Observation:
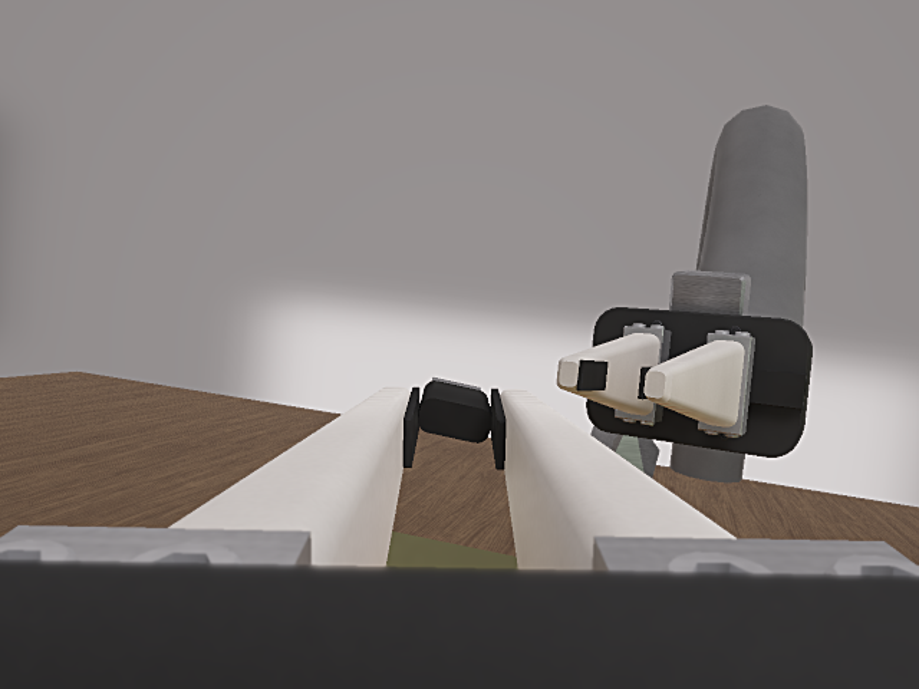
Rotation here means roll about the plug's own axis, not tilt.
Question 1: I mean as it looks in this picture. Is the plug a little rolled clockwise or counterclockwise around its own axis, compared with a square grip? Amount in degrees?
11 degrees clockwise

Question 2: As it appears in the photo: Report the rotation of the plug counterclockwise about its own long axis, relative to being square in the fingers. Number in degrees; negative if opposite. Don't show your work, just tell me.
-11

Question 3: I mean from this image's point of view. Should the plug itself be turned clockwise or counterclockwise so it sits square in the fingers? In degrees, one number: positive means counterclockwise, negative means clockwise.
11
